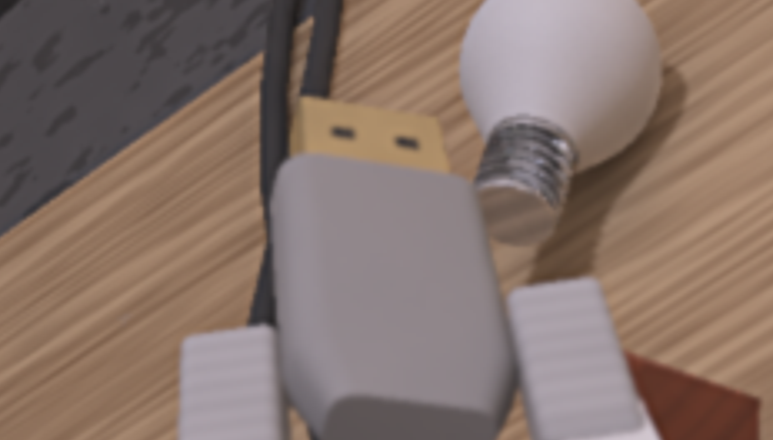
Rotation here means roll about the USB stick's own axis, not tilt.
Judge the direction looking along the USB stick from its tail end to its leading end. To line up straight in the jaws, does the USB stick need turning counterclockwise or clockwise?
counterclockwise
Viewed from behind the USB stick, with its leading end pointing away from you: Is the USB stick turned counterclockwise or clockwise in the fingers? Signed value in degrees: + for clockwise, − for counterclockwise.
19
